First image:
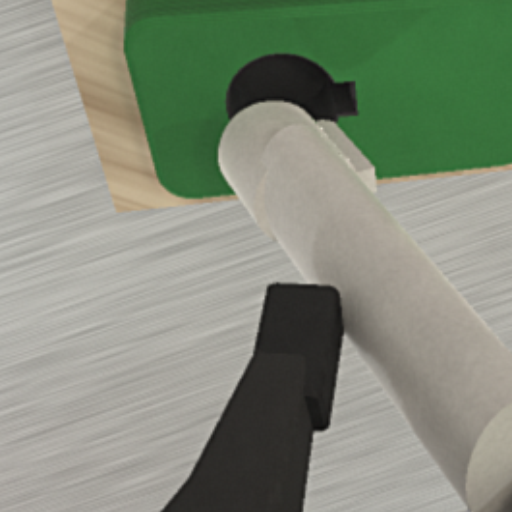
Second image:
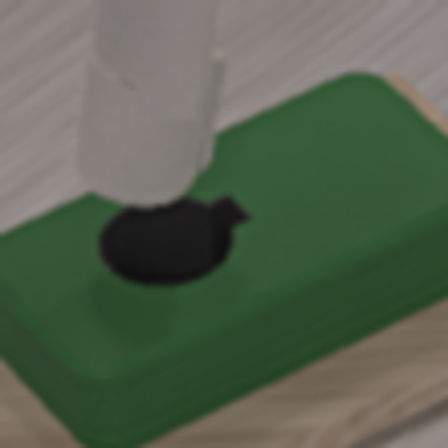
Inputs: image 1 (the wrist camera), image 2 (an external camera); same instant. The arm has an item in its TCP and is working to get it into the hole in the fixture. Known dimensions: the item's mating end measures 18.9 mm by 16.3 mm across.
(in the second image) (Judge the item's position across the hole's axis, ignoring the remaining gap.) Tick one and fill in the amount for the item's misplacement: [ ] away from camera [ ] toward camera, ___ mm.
Toward camera, 1.1 mm
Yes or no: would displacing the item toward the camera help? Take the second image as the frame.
No
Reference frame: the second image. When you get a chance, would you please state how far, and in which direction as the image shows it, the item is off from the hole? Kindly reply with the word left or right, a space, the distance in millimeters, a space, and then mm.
left 3.5 mm
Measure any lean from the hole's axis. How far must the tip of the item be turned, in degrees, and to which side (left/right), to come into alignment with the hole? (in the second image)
14.3 degrees, right
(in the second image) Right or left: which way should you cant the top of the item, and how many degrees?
Left, 14.3 degrees
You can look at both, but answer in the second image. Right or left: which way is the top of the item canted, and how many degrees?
Right, 14.3 degrees
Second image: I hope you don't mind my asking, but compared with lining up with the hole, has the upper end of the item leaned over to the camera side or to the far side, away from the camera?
Far side
